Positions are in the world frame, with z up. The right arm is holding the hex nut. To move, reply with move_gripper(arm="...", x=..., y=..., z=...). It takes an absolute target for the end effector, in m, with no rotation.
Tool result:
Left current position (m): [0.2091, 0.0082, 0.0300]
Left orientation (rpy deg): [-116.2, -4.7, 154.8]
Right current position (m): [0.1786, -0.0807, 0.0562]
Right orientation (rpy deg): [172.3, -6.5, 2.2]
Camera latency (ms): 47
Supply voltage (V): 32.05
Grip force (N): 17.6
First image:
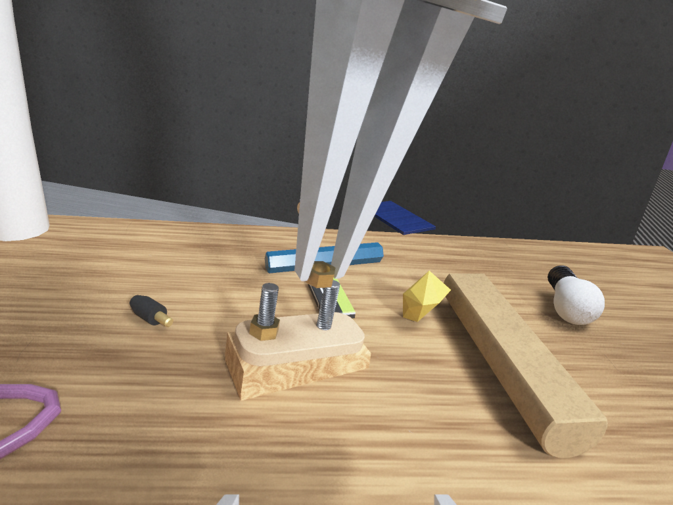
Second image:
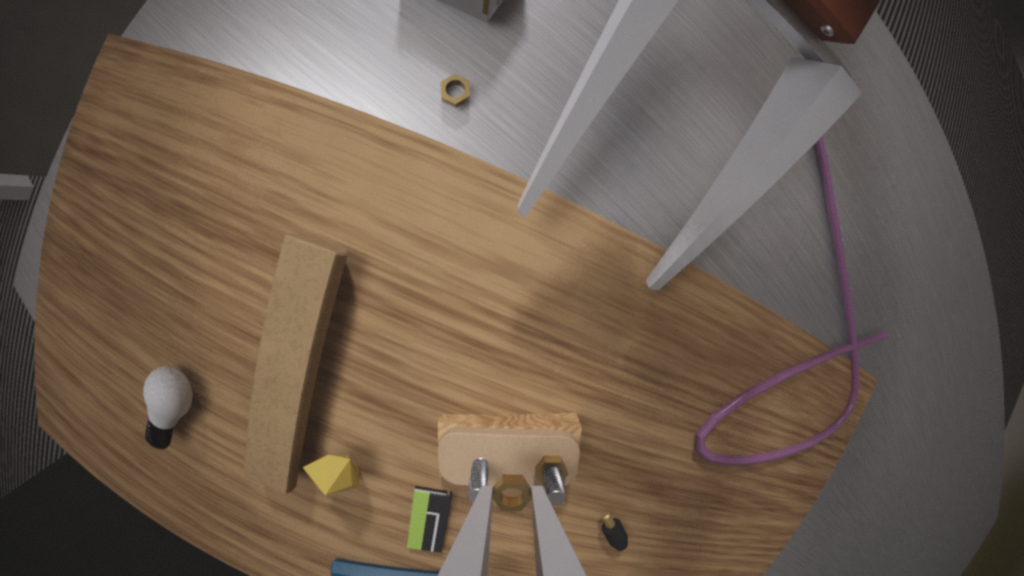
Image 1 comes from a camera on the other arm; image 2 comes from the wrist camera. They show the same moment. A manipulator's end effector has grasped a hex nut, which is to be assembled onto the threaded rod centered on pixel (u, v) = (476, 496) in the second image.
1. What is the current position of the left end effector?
[0.2091, 0.0082, 0.0300]
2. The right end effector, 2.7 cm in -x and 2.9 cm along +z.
move_gripper(arm="right", x=0.1516, y=-0.0807, z=0.0852)
